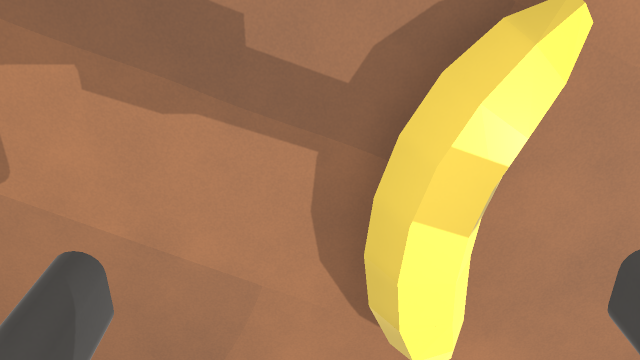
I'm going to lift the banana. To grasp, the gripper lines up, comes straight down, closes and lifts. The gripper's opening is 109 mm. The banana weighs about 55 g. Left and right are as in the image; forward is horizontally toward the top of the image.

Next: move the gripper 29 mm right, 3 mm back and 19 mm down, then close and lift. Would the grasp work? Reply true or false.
false
